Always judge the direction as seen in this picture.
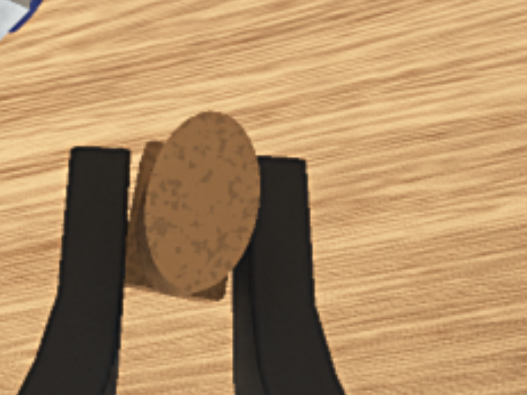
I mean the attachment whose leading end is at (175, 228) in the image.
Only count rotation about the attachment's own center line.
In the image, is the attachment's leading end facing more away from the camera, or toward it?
away
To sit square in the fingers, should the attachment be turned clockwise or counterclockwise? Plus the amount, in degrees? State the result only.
counterclockwise, 8°
